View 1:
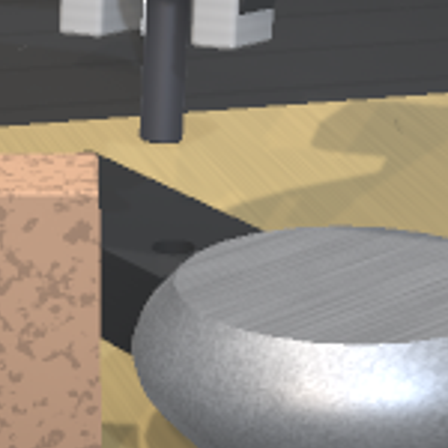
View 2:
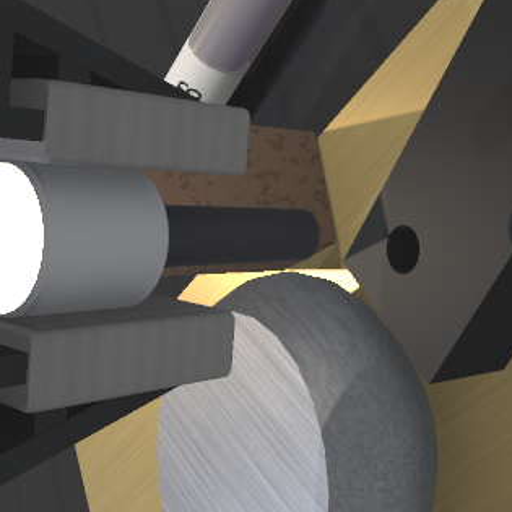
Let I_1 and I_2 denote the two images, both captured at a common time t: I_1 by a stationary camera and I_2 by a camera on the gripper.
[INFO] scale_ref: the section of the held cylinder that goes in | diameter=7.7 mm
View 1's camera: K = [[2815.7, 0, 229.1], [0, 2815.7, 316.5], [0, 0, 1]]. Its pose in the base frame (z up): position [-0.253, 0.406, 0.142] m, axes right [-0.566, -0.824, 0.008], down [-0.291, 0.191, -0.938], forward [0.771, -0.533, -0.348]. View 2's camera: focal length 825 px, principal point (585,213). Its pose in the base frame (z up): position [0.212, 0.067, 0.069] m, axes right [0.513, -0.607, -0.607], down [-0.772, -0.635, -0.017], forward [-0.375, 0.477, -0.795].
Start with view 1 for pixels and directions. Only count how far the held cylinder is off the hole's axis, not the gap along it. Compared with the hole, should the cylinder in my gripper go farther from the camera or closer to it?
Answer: It should go closer to the camera.
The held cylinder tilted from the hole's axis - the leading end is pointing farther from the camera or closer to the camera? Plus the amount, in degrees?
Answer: 9 degrees closer
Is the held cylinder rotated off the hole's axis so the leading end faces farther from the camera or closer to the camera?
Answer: closer
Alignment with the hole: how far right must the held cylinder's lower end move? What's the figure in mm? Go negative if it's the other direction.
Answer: 2.2
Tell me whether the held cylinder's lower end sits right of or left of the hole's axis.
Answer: left
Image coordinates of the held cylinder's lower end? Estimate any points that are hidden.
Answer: (160,141)
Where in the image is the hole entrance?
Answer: (173,247)
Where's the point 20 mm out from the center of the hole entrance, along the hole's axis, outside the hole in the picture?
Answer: (173,138)
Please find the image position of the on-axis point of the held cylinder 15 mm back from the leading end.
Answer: (165,55)
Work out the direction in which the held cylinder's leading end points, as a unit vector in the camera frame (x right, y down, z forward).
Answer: [-0.05, 0.98, 0.20]
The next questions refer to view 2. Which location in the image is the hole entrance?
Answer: (402,249)
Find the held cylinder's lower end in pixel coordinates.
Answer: (303,234)
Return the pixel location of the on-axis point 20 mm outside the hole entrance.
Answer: (295,251)
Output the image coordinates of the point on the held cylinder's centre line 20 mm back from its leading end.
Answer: (178,235)
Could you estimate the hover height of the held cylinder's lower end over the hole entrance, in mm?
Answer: 19.2
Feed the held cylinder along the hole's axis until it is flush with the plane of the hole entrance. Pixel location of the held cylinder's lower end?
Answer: (405,234)
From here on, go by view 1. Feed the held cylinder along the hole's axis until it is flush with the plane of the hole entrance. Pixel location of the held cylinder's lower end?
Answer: (160,244)
